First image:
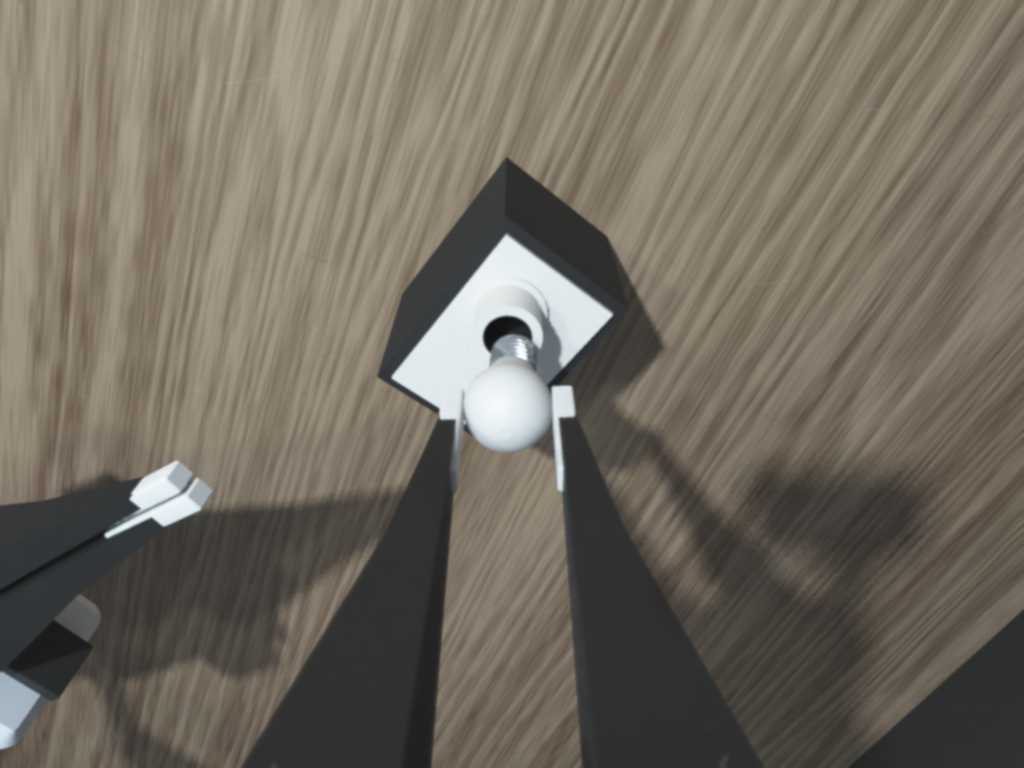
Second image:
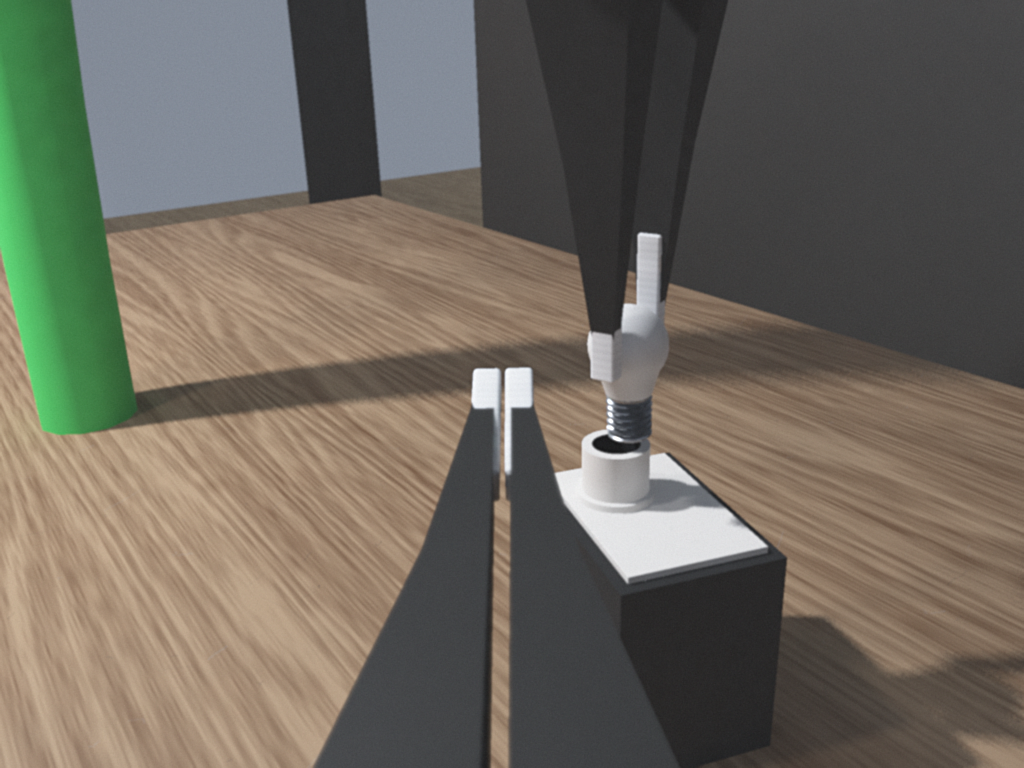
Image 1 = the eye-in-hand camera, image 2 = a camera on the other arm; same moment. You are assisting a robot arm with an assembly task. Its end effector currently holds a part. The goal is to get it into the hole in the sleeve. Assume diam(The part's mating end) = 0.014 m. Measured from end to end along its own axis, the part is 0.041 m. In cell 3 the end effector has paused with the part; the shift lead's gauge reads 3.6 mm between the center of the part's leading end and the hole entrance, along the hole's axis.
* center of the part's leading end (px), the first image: (514, 354)
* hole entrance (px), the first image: (507, 337)
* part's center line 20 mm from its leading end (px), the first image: (510, 389)
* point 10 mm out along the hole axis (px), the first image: (507, 354)
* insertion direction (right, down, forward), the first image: [0.00, -0.54, 0.84]
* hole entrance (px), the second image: (616, 443)
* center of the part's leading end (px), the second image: (629, 433)
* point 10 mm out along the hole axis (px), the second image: (616, 413)
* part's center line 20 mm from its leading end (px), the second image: (628, 373)
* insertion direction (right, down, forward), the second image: [0.03, 0.93, 0.37]
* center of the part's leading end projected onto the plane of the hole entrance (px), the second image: (629, 443)
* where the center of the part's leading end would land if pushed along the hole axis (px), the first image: (514, 348)
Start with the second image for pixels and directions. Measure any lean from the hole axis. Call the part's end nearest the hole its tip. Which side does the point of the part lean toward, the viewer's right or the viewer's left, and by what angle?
The viewer's right, 2°
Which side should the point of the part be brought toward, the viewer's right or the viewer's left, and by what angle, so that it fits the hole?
The viewer's left, 2°
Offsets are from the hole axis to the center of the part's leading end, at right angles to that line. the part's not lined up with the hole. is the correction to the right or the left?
to the left
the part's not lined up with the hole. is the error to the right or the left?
to the right
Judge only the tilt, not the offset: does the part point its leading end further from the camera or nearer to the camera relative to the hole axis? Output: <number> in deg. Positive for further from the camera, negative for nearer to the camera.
3
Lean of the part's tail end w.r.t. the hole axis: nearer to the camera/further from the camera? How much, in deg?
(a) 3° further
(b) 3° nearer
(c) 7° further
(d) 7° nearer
b
